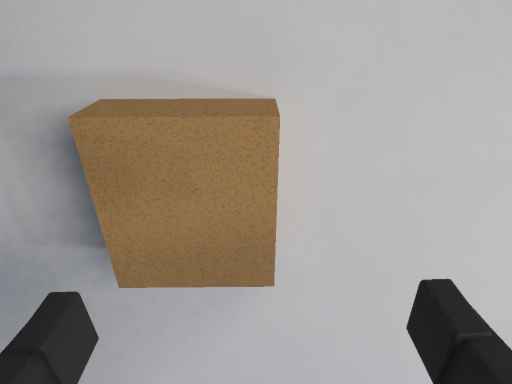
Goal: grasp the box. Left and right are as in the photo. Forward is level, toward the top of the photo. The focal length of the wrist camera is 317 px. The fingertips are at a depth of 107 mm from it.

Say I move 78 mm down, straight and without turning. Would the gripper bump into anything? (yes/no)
yes

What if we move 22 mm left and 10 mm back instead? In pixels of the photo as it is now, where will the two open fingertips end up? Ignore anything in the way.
(34, 336) and (341, 326)

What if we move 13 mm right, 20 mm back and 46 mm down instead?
(167, 266) and (386, 258)
